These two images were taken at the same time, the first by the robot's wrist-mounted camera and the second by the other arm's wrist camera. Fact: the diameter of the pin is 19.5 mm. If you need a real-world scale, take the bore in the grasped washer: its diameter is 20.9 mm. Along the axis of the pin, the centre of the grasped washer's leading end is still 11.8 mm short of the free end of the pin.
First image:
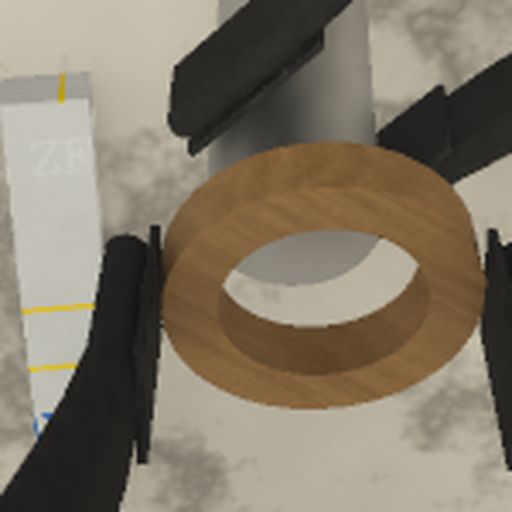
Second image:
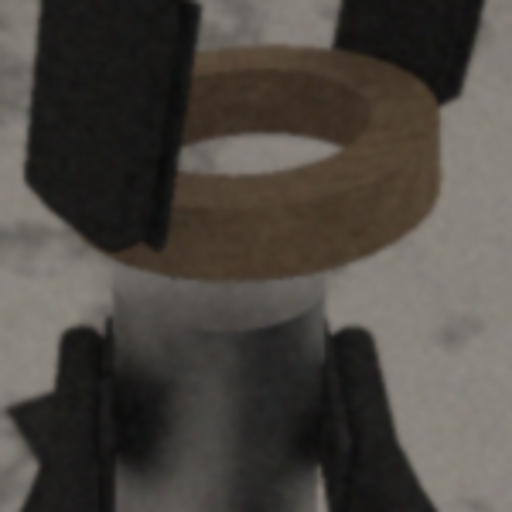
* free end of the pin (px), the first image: [293, 221]
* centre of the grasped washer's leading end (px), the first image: [318, 256]
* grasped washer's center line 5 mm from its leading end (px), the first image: [322, 293]
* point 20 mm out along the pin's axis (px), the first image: [293, 356]
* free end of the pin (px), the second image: [219, 274]
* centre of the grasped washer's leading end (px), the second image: [250, 187]
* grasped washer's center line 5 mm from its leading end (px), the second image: [246, 134]
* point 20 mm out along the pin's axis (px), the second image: [221, 72]
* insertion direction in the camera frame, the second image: [0.02, 0.93, 0.38]
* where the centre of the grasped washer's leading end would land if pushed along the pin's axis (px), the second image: [247, 308]
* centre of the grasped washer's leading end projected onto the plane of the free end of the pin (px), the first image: [316, 180]

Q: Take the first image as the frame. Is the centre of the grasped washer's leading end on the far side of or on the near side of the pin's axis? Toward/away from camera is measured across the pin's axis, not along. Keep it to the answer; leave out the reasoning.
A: near side

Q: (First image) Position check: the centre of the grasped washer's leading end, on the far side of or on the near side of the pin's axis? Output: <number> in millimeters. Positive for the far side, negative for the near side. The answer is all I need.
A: -5.8

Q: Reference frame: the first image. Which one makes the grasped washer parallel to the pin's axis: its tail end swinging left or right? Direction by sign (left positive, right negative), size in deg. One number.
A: 4

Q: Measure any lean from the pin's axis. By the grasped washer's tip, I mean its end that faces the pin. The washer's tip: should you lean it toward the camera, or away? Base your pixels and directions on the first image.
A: away

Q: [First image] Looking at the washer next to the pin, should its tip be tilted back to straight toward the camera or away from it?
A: Its tip should be tilted back away from the camera.
